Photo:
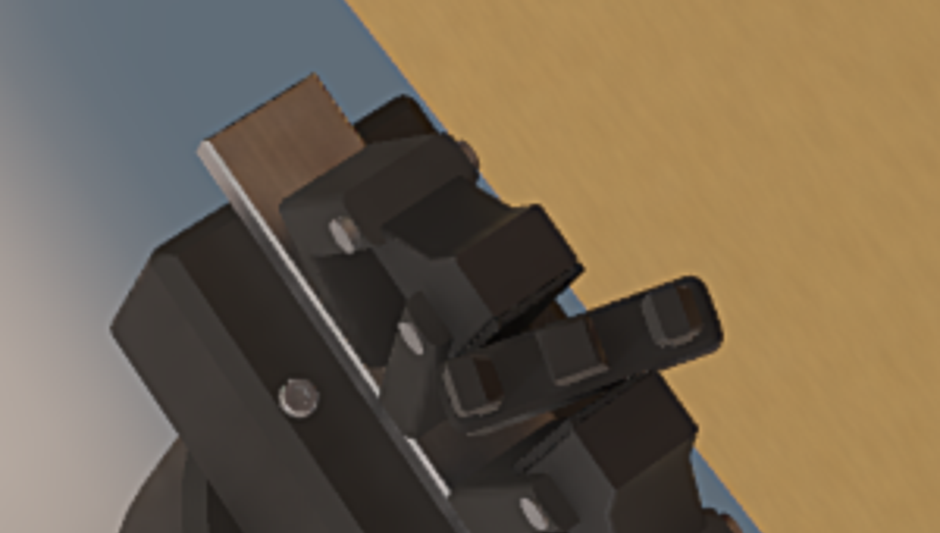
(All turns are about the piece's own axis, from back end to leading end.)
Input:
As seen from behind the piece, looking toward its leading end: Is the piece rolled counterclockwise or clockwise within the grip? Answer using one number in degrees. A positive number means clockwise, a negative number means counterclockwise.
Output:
-16
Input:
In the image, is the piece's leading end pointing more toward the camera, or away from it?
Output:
Toward
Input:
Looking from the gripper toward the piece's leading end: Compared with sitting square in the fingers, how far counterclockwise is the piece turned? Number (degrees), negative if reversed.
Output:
16
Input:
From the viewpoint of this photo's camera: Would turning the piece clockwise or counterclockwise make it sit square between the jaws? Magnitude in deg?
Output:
Counterclockwise, 16°
